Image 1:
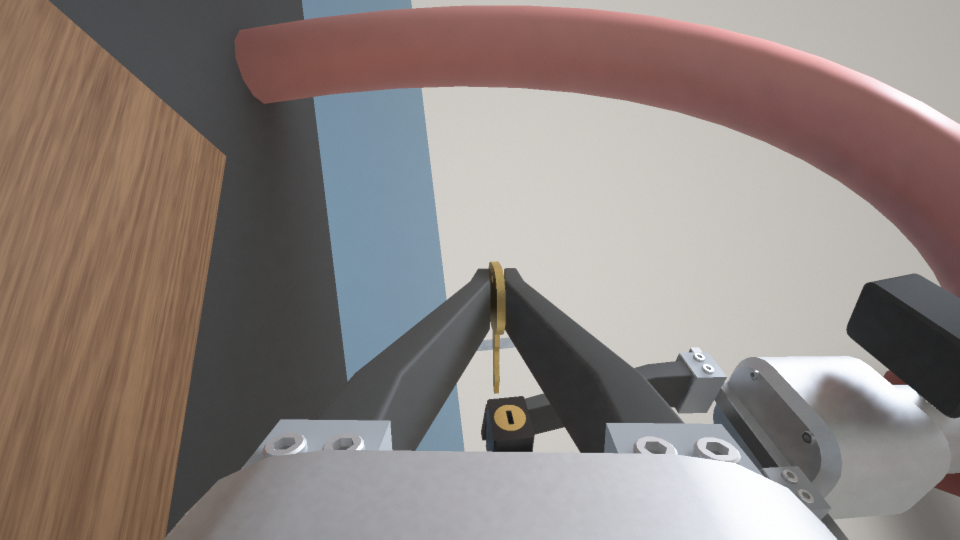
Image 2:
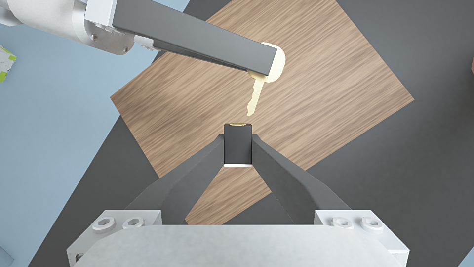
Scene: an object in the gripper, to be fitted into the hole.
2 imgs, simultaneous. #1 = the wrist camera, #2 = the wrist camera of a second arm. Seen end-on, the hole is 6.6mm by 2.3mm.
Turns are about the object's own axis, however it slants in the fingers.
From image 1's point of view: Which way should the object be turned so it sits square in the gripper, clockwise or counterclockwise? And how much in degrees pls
Clockwise, 8 degrees

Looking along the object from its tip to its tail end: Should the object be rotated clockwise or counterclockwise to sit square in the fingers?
Counterclockwise
